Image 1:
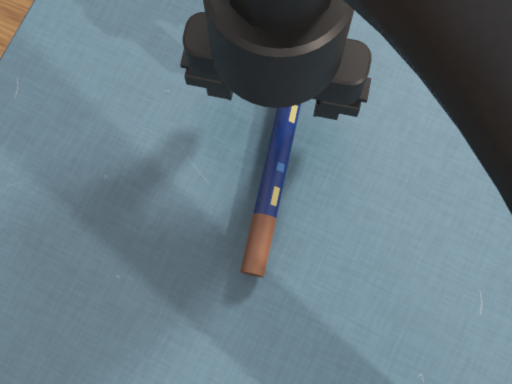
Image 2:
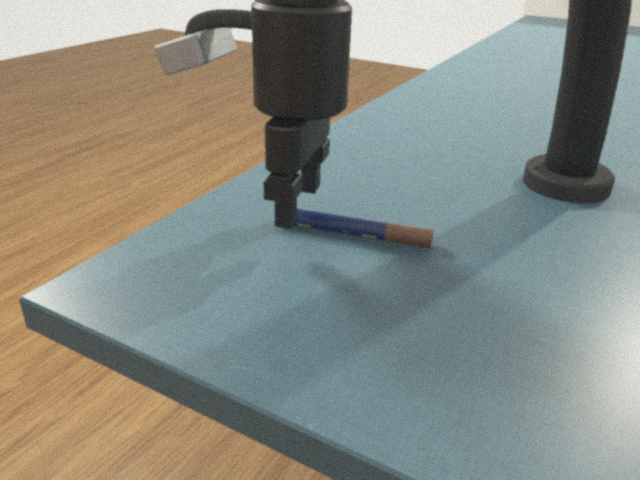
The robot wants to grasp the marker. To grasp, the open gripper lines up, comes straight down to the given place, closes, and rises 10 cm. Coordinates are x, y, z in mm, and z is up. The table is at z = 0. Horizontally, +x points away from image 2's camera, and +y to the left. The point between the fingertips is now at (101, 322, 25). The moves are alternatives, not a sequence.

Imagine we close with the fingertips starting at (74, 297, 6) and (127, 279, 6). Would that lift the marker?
Yes

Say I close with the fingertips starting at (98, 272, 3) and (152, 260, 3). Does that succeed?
No

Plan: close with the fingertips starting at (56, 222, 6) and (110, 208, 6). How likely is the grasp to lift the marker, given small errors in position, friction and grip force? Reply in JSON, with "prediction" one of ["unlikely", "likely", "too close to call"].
{"prediction": "likely"}

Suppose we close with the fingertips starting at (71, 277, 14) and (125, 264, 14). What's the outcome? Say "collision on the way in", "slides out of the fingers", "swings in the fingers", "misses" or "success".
slides out of the fingers

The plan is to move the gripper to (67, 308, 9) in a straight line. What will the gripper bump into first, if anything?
The marker

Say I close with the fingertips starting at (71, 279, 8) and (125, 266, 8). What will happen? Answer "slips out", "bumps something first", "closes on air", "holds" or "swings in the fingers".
holds
